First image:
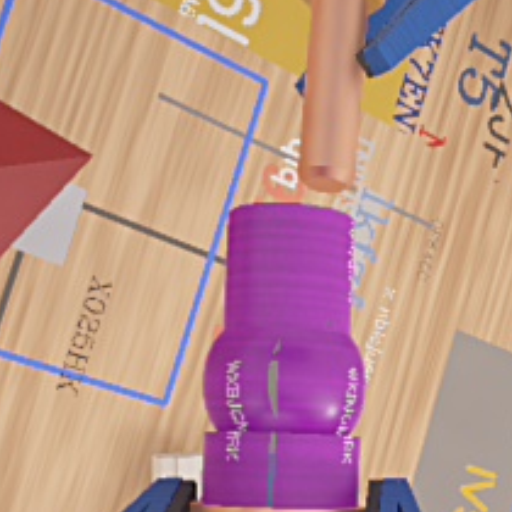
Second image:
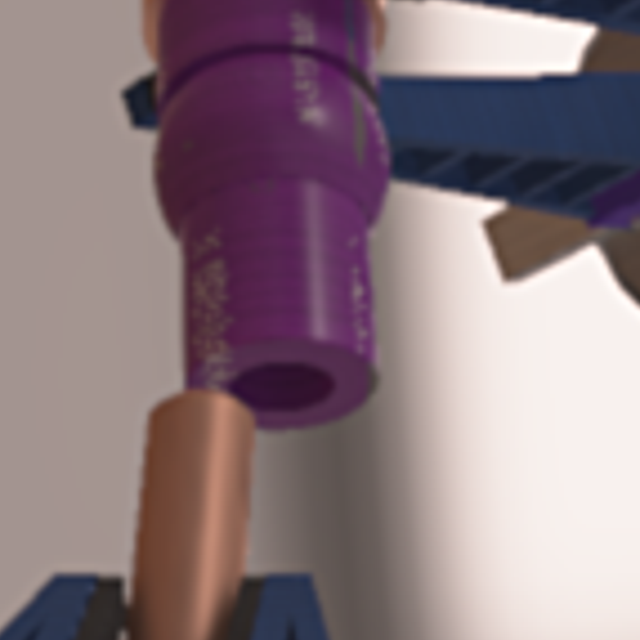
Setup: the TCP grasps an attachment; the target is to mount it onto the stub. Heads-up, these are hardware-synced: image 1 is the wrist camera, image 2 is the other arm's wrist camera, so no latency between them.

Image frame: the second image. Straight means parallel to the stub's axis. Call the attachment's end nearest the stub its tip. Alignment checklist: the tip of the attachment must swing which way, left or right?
left
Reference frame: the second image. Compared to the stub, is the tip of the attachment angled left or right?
Right.
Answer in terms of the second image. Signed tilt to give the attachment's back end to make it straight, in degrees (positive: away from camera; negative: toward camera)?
+6°
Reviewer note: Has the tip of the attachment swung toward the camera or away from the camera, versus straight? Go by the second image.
The tip has swung 6° away from the camera.
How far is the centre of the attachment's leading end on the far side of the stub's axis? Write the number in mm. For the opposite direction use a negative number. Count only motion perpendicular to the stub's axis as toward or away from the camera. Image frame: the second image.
9.0
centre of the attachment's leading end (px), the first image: (291, 216)
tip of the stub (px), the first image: (325, 185)
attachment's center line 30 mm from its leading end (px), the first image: (282, 437)
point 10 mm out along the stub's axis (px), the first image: (320, 250)
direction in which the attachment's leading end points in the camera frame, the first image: [0.03, -1.00, 0.06]
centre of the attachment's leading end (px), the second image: (281, 387)
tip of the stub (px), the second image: (202, 410)
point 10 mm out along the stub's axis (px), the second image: (210, 311)
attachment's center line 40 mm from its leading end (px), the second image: (264, 24)
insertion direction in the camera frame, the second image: [0.00, 0.82, -0.58]
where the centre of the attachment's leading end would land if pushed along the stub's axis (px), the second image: (276, 475)
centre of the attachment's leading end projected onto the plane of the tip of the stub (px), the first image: (297, 154)
